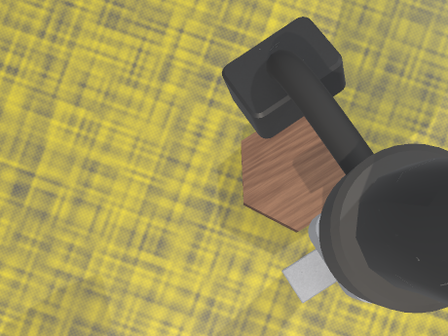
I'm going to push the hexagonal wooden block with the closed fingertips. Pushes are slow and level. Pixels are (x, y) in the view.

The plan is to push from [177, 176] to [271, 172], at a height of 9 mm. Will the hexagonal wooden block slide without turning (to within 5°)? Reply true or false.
true
